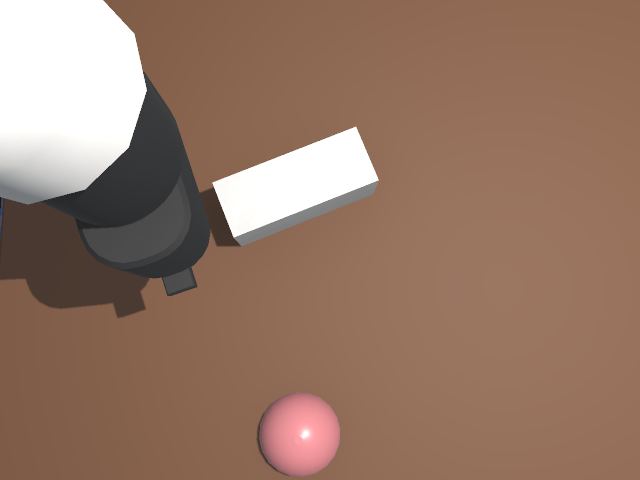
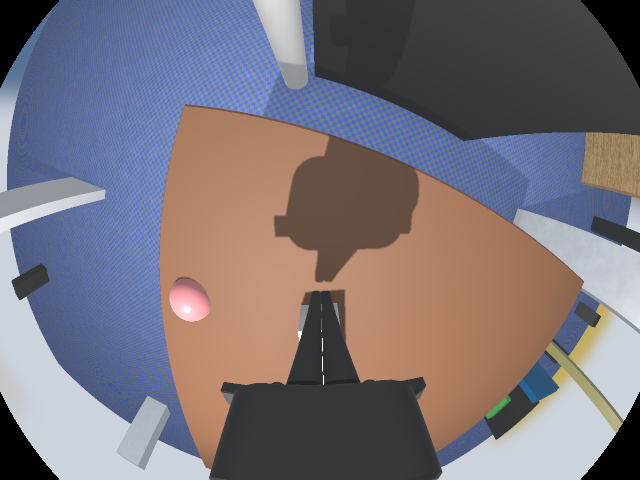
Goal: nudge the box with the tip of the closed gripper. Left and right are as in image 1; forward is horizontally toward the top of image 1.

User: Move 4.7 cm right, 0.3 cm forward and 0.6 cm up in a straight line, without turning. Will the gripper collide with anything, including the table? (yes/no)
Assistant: yes
